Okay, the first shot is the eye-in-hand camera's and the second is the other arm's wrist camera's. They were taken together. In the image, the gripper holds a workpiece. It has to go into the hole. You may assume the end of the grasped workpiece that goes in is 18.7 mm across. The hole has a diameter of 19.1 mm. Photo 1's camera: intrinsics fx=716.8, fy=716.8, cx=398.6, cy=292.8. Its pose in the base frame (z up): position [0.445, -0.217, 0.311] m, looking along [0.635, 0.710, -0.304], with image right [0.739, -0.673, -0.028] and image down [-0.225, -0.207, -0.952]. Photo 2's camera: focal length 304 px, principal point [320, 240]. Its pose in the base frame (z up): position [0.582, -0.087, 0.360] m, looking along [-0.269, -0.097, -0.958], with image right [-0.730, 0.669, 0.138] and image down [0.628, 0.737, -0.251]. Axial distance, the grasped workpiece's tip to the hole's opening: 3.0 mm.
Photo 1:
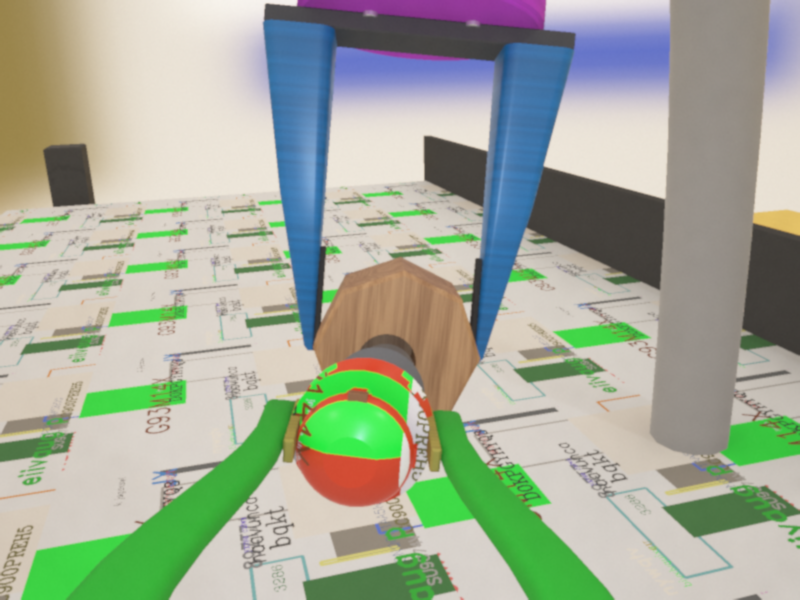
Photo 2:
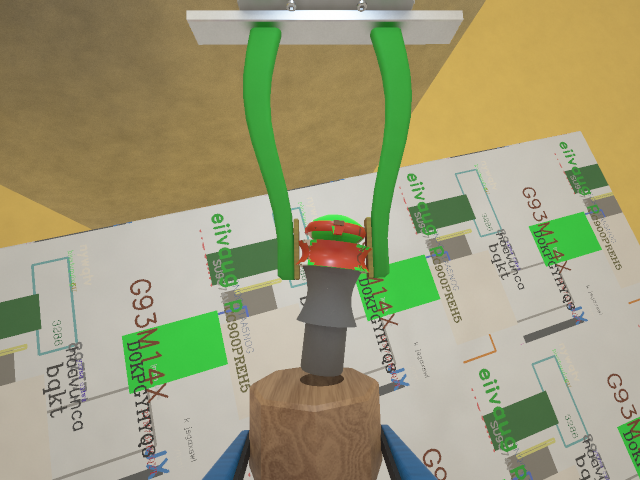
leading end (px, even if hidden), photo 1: [386, 371]
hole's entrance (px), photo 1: [386, 362]
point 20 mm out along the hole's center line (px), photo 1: [387, 382]
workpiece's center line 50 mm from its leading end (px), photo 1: [362, 431]
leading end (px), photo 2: [321, 370]
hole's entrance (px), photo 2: [321, 378]
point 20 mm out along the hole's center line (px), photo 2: [320, 330]
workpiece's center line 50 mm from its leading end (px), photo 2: [333, 257]
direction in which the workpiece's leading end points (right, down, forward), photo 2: [-0.11, 0.98, -0.15]
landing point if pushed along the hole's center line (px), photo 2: [321, 377]
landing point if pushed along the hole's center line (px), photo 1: [386, 368]
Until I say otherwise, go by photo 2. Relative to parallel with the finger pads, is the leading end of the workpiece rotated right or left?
left
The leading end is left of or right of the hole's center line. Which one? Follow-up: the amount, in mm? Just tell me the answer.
left, 0.1 mm
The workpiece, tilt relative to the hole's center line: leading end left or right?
left
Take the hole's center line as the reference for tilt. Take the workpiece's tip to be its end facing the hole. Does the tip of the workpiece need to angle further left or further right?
Further right
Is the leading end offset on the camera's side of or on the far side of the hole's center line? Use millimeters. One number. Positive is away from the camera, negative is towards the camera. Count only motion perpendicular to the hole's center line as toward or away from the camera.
+2.0
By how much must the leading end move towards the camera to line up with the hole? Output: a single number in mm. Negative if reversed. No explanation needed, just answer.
+2.0
